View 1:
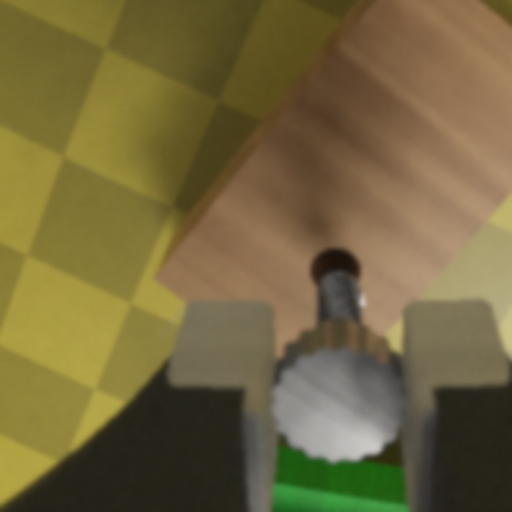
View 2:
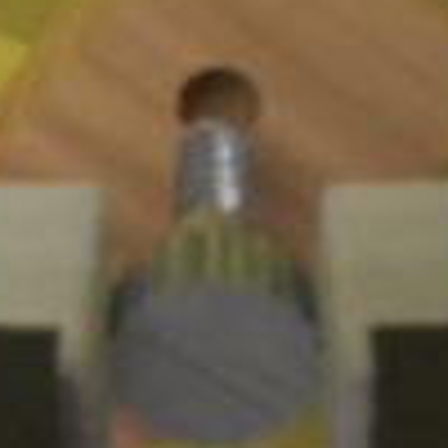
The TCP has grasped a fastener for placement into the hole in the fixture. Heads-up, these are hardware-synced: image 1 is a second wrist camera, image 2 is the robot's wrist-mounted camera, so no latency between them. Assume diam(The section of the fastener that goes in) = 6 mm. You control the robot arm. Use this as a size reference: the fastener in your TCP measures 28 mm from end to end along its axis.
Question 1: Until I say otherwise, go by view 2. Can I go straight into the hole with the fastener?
Yes. It's lined up and straight, so slide it straight in.

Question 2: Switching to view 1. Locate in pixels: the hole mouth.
(335, 271)

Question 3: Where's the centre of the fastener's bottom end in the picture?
(339, 291)

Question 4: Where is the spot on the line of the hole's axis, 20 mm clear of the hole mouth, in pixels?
(335, 341)

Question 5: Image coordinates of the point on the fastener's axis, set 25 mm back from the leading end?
(339, 393)

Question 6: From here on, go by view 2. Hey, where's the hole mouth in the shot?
(219, 104)

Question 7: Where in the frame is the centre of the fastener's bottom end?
(213, 150)

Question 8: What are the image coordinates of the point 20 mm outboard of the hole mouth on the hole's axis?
(220, 237)

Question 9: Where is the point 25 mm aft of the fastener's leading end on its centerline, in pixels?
(213, 342)

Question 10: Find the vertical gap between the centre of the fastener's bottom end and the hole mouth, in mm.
7 mm

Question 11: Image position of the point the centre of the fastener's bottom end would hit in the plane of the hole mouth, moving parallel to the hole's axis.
(213, 107)

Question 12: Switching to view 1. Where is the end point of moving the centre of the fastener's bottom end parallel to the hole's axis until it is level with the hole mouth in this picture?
(339, 269)
